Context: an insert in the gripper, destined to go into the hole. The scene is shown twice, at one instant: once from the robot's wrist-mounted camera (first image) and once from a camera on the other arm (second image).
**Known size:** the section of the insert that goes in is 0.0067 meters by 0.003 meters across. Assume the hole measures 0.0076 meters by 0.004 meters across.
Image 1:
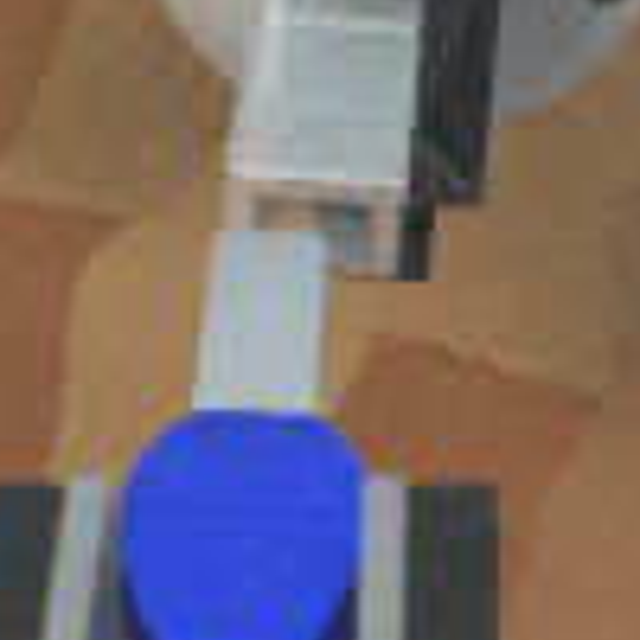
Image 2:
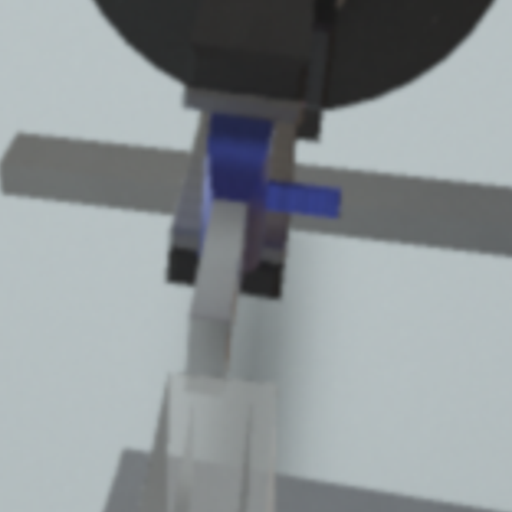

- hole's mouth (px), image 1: (312, 225)
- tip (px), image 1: (270, 254)
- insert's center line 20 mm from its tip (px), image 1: (251, 466)
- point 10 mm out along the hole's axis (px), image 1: (299, 320)
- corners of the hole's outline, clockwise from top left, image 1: (252, 194), (375, 204), (371, 256), (250, 246)
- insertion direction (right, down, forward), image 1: [0.04, -0.61, 0.79]
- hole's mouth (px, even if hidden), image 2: (221, 441)
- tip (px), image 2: (206, 357)
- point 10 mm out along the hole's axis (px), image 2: (234, 349)
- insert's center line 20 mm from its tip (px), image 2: (230, 220)
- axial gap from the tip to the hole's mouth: 6 mm
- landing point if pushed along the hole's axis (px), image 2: (196, 413)
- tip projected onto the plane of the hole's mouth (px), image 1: (279, 198)

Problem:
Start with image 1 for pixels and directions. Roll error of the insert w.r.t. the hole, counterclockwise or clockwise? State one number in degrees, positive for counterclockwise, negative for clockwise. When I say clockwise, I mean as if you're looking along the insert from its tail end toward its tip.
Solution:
3

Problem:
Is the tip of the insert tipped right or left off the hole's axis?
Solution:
left

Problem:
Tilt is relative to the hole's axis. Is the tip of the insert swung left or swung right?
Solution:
It's swung left.

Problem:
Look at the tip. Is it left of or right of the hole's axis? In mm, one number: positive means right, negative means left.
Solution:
-2

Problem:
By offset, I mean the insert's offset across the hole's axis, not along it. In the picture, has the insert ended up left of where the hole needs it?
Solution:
Yes

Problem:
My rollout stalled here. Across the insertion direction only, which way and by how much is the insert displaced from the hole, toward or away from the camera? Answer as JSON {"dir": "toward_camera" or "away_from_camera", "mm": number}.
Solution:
{"dir": "toward_camera", "mm": 2}

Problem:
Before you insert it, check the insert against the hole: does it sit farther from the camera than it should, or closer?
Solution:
Closer

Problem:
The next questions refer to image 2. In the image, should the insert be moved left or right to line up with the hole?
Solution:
Right

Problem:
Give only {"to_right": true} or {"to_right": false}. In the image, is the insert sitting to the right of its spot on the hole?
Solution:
{"to_right": false}
